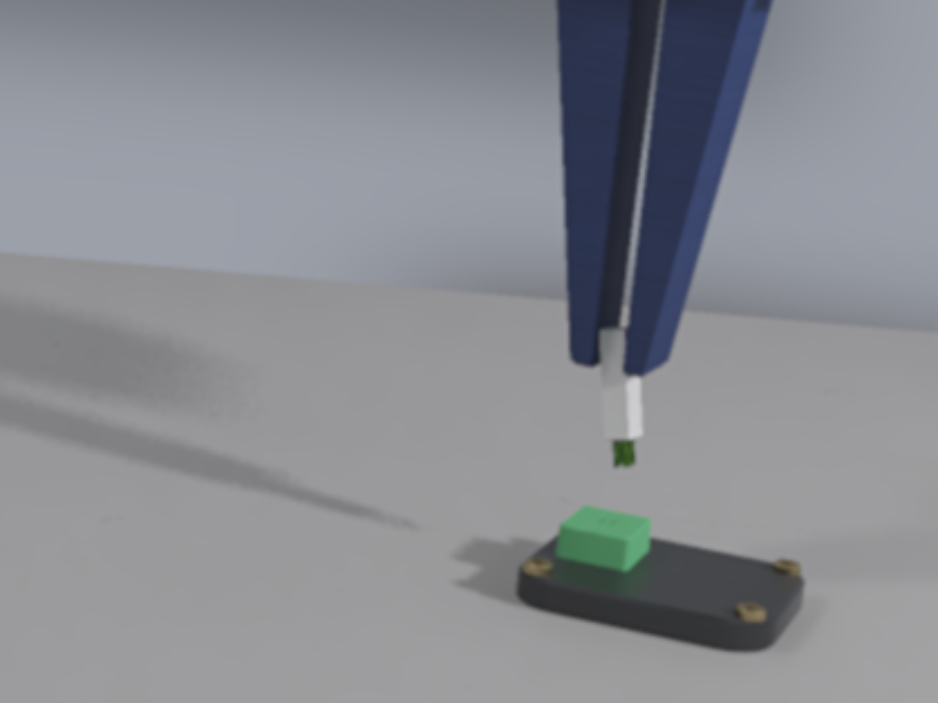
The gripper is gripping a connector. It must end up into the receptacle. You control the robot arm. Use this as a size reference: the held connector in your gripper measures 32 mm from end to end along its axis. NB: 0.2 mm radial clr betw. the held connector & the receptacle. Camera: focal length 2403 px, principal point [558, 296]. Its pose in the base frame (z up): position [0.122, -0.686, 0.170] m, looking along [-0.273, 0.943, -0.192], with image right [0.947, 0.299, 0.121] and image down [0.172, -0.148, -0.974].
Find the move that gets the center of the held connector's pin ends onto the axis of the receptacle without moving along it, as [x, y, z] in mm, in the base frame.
[-2.0, -2.0, 0.0]
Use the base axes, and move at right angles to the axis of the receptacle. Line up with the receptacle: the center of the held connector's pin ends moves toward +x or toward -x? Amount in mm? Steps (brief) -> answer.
Move to the right ≈ -2.5 mm, along [0.97, 0.24, 0.00]
Move further from the camera ≈ -1.5 mm, along [-0.24, 0.97, 0.00]
x: -2.5 × 0.97 + -1.5 × -0.24 = -2.1 mm
Answer: -x, 2.1 mm
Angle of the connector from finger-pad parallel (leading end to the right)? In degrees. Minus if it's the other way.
12
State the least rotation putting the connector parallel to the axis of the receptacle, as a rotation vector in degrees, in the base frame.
[4, 11, 0]
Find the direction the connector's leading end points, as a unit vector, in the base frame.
[0.20, -0.07, -0.98]
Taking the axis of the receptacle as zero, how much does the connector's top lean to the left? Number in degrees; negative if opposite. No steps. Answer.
10
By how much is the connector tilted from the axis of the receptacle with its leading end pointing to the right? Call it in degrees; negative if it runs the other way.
10
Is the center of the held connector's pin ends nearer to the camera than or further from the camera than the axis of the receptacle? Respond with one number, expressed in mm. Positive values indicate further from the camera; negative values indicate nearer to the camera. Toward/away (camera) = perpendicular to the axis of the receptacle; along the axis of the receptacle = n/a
1.5
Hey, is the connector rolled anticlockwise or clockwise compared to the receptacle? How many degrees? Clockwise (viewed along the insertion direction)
Hard to tell from this view: probably between 14° clockwise and 25° anticlockwise. A closer look or another angle would help.
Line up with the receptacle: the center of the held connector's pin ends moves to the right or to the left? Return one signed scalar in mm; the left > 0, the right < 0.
2.5
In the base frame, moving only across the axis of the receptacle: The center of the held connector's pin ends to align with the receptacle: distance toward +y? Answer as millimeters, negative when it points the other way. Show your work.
Move to the right ≈ -2.5 mm, along [0.97, 0.24, 0.00]
Move further from the camera ≈ -1.5 mm, along [-0.24, 0.97, 0.00]
y: -2.5 × 0.24 + -1.5 × 0.97 = -2.1 mm
Answer: -2.1
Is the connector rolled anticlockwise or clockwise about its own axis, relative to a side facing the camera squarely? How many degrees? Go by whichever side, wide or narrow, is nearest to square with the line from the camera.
Can't tell exactly from this view: probably between 39° clockwise and 1° anticlockwise. A closer look or another angle would help.
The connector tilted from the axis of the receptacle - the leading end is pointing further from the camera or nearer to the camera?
nearer
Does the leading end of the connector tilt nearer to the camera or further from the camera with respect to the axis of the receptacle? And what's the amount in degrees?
nearer, 7°
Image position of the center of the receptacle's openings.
[606, 521]
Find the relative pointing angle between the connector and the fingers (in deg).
13°
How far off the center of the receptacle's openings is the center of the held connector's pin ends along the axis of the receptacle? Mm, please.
13.1 mm
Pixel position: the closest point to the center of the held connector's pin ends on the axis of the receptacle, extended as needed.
[613, 466]
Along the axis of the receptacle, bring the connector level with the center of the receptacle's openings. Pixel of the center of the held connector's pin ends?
[617, 520]
